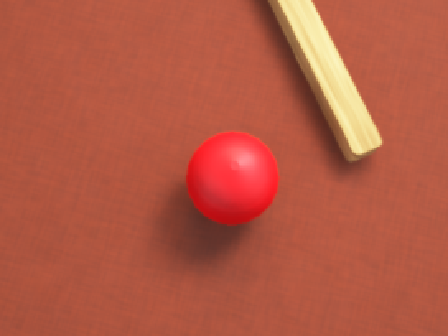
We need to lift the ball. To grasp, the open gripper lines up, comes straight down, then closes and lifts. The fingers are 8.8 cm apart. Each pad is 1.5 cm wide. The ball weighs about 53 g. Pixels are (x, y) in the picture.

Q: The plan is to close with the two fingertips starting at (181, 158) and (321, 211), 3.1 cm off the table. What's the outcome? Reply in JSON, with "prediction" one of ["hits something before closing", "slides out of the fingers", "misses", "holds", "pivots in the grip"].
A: {"prediction": "holds"}
